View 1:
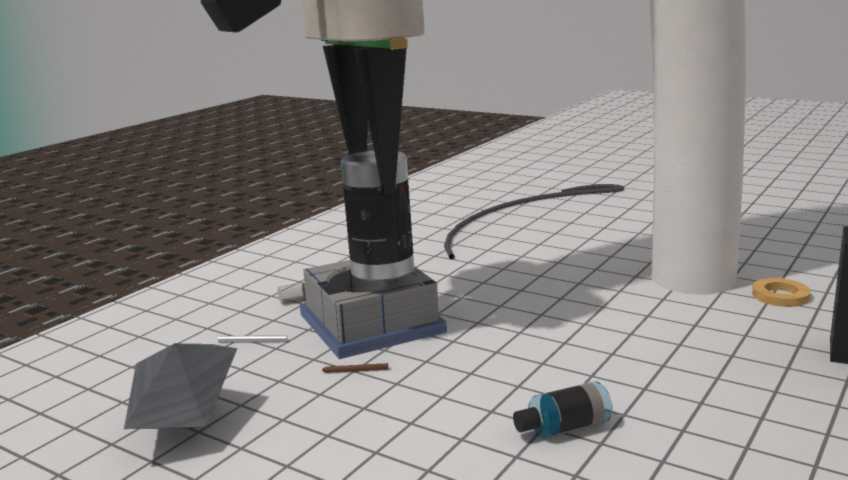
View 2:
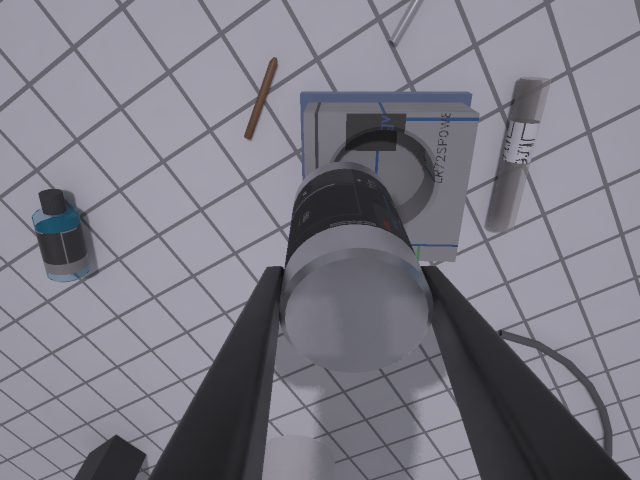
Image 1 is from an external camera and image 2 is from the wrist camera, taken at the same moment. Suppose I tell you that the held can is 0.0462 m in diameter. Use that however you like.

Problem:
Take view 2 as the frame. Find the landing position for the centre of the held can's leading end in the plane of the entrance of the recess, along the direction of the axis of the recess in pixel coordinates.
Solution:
(342, 199)
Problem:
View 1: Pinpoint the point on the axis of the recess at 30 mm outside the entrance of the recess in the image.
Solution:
(360, 239)
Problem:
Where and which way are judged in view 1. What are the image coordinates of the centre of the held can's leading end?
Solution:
(382, 271)
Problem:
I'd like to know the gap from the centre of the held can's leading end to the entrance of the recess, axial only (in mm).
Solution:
9.7 mm
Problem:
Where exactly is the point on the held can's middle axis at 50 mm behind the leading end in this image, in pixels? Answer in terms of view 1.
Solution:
(377, 204)
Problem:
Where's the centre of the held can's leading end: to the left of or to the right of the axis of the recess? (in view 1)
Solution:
right
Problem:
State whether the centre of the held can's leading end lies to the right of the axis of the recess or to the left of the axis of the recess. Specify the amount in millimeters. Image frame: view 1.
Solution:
right, 14.6 mm
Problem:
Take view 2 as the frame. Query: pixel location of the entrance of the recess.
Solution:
(381, 184)
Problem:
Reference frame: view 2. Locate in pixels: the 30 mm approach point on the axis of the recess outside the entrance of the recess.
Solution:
(387, 208)
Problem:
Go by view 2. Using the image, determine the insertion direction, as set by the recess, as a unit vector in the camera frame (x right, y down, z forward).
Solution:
[0.05, -0.46, 0.89]
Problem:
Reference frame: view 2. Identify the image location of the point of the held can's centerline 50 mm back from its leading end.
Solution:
(348, 259)
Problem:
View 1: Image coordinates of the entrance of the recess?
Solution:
(363, 277)
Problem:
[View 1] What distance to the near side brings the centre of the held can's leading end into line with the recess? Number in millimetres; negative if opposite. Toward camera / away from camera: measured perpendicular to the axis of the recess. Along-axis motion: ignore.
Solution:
-14.9
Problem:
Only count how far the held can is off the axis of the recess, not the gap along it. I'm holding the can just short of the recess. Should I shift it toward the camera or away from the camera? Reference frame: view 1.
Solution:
I should shift it away from the camera.
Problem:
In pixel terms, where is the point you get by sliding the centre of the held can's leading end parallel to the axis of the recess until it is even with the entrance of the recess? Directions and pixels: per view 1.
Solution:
(383, 283)
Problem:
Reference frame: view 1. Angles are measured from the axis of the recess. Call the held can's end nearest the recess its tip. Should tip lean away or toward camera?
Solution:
away
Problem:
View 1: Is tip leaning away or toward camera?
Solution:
toward
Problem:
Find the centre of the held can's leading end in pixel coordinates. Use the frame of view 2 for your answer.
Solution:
(342, 207)
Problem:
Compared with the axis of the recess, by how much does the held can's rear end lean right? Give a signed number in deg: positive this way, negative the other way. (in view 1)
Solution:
-1
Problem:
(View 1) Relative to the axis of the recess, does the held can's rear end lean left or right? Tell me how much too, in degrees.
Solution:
left, 1°
